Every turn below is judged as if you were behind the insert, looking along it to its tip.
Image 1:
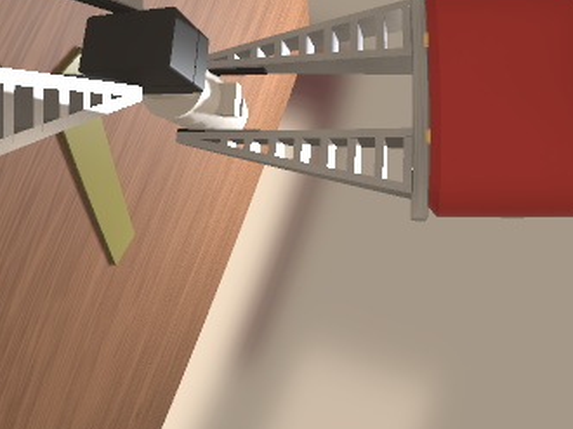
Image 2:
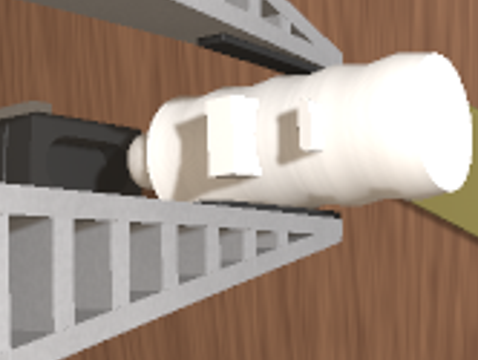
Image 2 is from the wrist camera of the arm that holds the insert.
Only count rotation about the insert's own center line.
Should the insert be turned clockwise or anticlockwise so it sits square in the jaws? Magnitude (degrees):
2 degrees clockwise

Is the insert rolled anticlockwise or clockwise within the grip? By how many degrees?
2 degrees anticlockwise

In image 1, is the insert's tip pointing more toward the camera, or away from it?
Toward
